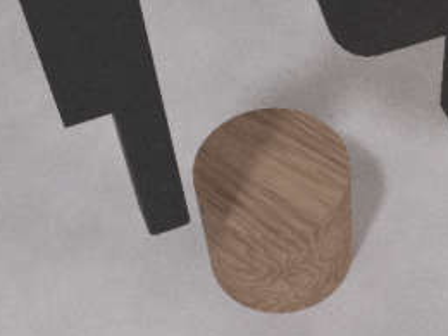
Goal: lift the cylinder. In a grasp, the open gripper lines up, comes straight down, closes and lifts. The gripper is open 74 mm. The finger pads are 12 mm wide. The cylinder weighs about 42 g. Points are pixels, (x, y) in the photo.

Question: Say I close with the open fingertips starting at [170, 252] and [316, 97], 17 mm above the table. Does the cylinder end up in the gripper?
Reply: No
